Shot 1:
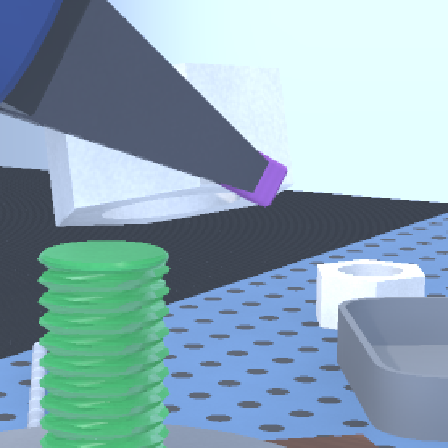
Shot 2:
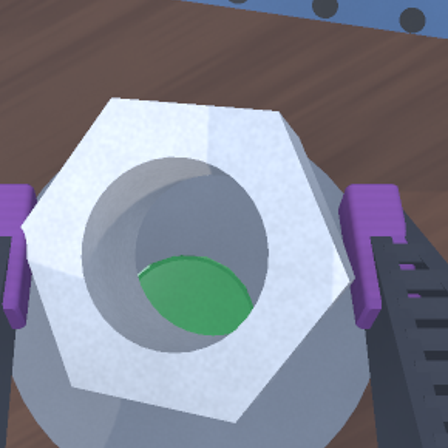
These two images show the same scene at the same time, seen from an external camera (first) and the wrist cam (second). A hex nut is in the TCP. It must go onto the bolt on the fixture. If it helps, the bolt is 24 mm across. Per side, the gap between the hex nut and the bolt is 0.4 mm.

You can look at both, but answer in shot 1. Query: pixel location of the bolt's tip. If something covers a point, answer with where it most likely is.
(103, 251)
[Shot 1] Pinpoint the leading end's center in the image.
(171, 206)
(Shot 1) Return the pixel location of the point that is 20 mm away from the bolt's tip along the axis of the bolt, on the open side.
(103, 138)
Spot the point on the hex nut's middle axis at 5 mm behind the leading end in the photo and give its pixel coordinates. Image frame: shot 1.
(167, 178)
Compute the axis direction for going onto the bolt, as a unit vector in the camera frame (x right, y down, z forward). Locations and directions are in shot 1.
[0.02, 0.96, 0.27]
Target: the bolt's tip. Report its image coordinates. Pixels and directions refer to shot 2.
(187, 325)
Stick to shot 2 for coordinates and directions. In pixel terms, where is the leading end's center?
(210, 254)
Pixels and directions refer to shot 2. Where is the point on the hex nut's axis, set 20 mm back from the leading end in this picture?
(172, 254)
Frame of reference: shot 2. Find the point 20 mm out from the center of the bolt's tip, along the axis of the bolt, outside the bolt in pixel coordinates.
(190, 337)
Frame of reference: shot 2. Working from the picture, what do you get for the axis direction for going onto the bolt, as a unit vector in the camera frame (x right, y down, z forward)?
[0.00, 0.05, 1.00]
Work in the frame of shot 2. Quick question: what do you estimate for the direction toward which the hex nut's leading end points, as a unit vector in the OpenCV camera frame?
[0.30, 0.03, 0.95]
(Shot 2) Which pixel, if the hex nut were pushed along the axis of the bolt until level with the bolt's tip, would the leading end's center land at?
(207, 255)
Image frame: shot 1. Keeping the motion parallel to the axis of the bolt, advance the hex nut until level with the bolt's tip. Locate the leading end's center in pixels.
(170, 250)
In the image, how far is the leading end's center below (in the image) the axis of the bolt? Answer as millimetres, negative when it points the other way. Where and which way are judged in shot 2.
-12
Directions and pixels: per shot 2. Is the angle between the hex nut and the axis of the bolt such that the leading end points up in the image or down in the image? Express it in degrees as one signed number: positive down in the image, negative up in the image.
-1
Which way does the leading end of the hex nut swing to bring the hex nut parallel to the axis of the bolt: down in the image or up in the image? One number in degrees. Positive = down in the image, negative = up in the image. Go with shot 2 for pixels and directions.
1
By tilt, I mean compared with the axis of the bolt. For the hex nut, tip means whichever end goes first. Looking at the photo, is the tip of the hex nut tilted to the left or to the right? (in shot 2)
To the right.
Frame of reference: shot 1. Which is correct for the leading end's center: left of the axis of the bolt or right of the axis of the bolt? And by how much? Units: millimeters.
right, 12 mm
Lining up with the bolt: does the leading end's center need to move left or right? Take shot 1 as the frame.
left
